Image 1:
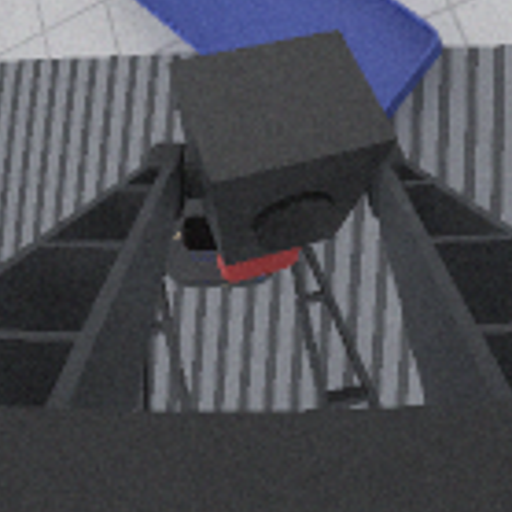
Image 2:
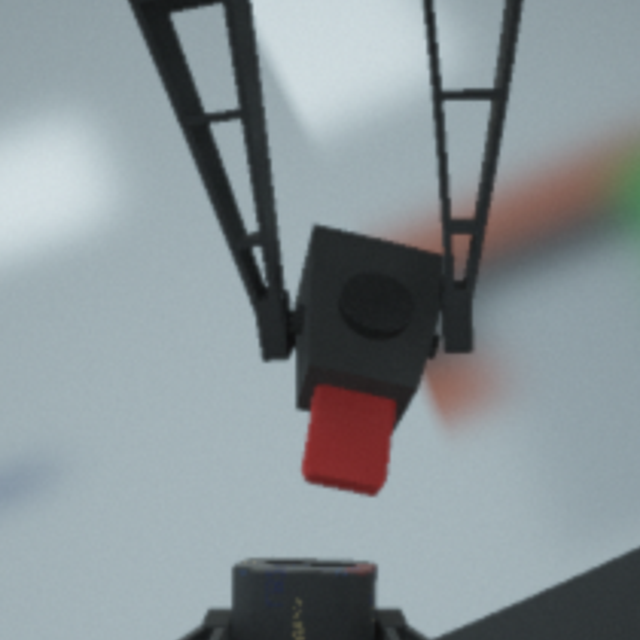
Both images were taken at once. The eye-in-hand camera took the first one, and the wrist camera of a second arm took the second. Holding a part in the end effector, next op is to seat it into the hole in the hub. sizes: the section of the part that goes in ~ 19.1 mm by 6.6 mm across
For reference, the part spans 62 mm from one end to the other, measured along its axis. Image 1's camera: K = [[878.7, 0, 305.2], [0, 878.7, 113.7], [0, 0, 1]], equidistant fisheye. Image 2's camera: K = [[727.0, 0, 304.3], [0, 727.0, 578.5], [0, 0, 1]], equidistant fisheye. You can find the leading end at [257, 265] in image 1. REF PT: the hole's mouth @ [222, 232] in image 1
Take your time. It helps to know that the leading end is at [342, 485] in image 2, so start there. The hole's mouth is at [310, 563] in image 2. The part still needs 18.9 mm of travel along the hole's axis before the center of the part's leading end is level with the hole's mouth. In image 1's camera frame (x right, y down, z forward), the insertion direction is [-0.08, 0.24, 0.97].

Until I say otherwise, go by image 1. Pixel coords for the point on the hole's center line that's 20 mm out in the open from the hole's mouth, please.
[222, 224]

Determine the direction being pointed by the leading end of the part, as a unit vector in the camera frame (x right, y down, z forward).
[-0.11, 0.64, 0.76]

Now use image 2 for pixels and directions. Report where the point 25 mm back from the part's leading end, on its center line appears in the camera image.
[355, 391]

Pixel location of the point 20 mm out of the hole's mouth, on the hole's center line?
[312, 479]

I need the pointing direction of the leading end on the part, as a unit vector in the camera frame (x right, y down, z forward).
[-0.15, 0.94, -0.30]

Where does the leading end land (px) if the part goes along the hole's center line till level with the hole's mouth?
[340, 570]

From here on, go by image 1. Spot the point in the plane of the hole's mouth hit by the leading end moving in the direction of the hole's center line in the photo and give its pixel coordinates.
[255, 270]

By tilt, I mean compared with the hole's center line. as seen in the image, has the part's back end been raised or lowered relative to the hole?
it's been raised.

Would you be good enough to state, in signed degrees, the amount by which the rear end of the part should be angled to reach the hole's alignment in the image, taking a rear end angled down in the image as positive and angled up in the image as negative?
+26°

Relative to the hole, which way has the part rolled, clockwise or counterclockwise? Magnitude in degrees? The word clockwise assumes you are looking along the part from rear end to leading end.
Counterclockwise, 16°

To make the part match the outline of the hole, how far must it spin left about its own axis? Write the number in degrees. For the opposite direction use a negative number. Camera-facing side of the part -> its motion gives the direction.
16

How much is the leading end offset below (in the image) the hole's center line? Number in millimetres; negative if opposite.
9.9

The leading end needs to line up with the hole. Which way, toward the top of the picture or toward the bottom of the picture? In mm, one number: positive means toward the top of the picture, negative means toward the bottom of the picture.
9.9

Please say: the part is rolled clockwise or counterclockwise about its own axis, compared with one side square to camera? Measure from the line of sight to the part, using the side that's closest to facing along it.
Counterclockwise

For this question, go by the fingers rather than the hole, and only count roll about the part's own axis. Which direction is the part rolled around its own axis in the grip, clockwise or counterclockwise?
Counterclockwise
